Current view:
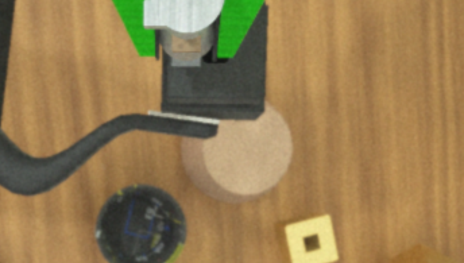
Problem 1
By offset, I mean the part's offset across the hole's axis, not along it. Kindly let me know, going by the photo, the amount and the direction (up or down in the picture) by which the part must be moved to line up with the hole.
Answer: Up, 1 mm
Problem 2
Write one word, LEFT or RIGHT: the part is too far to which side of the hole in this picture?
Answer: LEFT
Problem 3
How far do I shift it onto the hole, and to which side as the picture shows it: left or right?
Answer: 6 mm to the right
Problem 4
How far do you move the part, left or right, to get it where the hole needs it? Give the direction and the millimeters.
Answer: 6 mm right
